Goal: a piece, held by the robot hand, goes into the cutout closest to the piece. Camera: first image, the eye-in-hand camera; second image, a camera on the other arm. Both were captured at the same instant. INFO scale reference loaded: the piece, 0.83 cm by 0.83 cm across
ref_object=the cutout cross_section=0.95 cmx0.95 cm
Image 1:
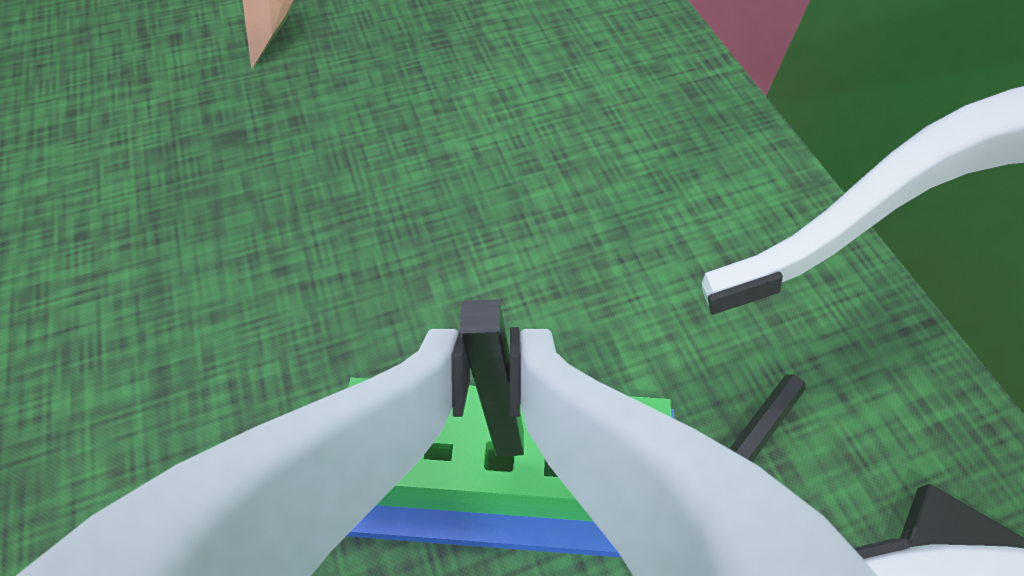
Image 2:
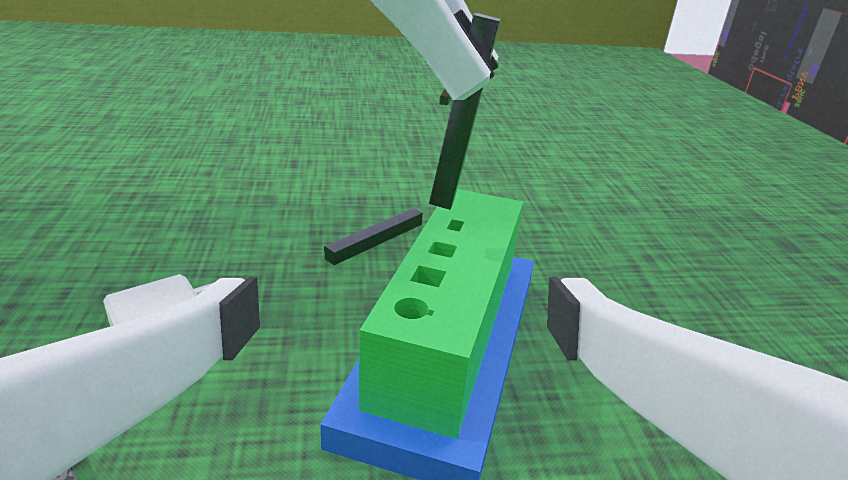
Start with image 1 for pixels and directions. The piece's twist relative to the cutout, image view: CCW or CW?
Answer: CCW
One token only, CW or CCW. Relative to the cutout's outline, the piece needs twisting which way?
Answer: CW
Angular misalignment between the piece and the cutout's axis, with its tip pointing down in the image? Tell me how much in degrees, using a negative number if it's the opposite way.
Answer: 7
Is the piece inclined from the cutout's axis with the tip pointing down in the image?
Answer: yes
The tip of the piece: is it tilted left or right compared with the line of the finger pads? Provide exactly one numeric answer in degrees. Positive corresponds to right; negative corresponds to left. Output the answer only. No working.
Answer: 5
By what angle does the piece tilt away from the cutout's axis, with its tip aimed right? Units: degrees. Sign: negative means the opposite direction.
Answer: 5
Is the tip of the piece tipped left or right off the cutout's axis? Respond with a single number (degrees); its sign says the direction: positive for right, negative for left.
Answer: 5
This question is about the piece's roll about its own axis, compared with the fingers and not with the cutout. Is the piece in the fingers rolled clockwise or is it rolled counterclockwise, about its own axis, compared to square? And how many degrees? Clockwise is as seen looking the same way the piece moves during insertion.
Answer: 0°
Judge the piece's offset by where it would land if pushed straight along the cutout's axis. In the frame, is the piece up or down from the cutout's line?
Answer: It's down from the line in the frame.
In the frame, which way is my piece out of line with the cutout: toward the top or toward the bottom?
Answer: bottom
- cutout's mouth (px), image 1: (499, 456)
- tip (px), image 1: (509, 442)
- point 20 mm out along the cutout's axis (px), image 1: (498, 438)
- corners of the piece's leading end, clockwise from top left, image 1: (495, 429), (523, 428), (523, 455), (495, 456)
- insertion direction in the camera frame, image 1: [0.00, 0.50, 0.86]
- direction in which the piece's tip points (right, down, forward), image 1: [0.09, 0.61, 0.79]
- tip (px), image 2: (441, 202)
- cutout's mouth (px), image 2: (443, 248)
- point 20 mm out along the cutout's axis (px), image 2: (447, 203)
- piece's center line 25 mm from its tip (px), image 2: (457, 138)
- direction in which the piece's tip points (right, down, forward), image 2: [-0.21, 0.87, 0.45]
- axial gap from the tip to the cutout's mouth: 21.6 mm
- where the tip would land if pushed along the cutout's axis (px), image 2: (436, 252)
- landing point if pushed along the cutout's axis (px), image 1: (509, 461)
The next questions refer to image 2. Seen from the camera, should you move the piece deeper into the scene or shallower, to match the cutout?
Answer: Deeper
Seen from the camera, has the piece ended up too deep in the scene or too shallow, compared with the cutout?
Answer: Too shallow
